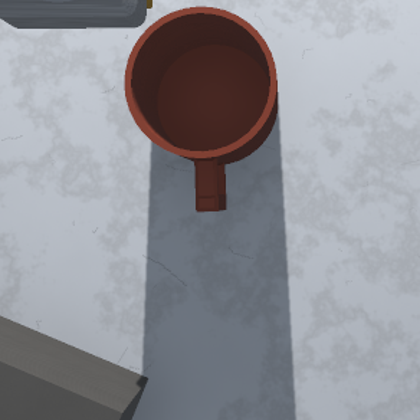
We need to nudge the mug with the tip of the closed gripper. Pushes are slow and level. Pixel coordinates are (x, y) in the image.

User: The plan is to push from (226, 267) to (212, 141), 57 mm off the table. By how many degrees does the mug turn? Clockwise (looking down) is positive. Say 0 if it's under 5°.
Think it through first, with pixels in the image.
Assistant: In the image, it goes mostly up.
The center of mass is at (210, 104).
The push's line passes through the center of mass.
Pushing up, through the center of mass, slides it with almost no turn.
Answer: 0
